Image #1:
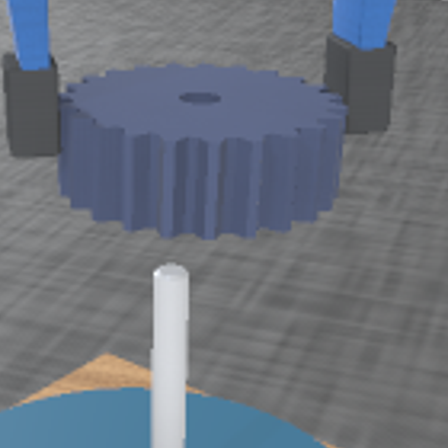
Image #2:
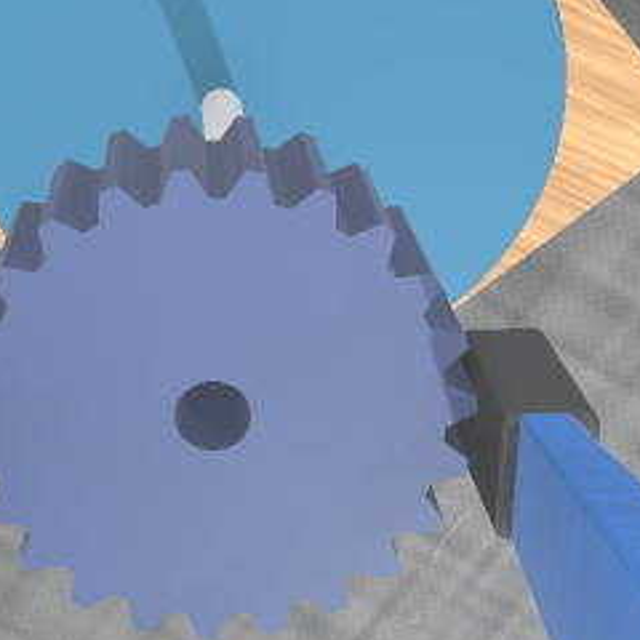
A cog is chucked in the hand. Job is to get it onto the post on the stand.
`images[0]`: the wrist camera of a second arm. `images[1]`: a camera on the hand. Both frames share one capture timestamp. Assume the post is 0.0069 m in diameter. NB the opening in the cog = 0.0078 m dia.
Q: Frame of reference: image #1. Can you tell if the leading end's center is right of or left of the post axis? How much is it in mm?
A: Right, 4 mm
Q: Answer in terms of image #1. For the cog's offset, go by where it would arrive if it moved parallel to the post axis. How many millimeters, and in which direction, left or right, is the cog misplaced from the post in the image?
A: 4 mm, right
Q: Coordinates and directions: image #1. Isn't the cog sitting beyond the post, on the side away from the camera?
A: Yes
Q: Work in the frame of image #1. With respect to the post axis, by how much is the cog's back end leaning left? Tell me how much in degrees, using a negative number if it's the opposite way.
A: -1
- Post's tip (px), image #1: [171, 270]
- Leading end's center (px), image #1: [196, 185]
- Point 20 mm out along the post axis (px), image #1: [173, 172]
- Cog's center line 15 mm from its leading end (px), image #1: [199, 109]
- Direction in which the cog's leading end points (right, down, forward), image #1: [0.00, 0.90, 0.44]
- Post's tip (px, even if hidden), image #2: [244, 245]
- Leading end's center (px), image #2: [208, 333]
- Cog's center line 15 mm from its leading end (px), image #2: [212, 404]
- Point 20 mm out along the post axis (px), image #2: [258, 322]
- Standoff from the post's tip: 16 mm
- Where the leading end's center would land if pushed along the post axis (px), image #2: [203, 271]
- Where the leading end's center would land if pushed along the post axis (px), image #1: [193, 260]
